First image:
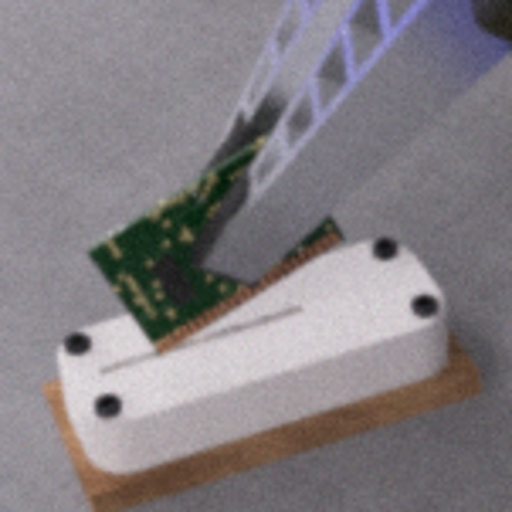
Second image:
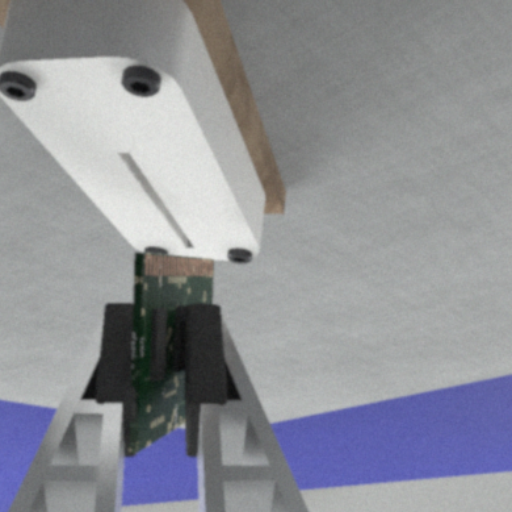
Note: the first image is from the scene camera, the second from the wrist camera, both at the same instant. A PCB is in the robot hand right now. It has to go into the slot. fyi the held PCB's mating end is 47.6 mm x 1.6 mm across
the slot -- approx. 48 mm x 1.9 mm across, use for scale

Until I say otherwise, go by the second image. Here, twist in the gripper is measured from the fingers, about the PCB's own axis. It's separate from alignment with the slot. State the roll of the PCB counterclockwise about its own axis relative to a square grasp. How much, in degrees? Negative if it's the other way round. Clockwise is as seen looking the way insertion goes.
+18.6
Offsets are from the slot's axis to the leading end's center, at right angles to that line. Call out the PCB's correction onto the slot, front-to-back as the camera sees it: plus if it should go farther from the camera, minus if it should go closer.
+12.5 mm
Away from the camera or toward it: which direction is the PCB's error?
Toward the camera.
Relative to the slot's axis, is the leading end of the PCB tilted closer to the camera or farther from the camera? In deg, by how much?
19.2 deg closer
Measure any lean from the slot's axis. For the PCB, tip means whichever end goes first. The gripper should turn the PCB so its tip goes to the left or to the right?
So the tip goes to the right.
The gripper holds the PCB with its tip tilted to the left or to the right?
The tip is tilted to the left.
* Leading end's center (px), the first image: (252, 296)
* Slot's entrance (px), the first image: (202, 339)
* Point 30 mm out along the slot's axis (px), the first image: (188, 231)
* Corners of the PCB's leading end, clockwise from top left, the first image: (159, 352), (341, 236), (344, 241), (162, 356)
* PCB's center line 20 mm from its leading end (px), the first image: (212, 236)
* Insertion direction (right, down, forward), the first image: [0.13, 0.88, 0.47]
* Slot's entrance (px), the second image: (161, 207)
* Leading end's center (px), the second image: (180, 255)
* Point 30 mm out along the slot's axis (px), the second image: (142, 336)
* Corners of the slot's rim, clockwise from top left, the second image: (119, 153), (128, 153), (194, 248), (186, 248)
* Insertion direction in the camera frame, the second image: [0.11, -0.95, 0.28]
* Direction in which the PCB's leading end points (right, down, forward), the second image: [0.03, -1.00, -0.06]
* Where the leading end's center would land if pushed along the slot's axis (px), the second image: (189, 186)
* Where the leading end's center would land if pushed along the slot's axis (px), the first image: (258, 351)
